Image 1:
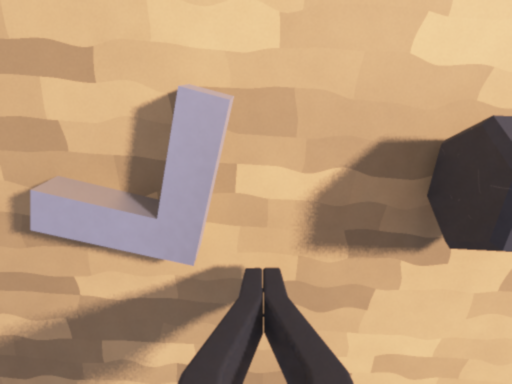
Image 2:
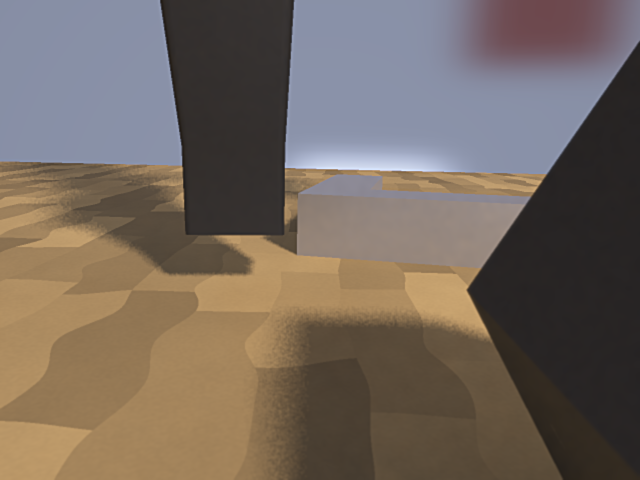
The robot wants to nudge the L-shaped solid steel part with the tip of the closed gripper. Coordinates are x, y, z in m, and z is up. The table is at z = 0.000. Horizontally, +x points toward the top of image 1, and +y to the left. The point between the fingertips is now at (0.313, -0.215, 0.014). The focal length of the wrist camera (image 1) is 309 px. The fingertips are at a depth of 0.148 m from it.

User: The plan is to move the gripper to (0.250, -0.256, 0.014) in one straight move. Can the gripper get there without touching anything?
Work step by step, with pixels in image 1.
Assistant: Path of the gripper's tip: (262, 286) to (336, 380)
Height above the table: 0.014 m to 0.014 m
Nothing is in the way.
Answer: Yes.

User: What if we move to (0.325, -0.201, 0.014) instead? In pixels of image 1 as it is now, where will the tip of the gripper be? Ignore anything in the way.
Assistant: (233, 265)

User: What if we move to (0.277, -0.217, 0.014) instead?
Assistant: (266, 343)
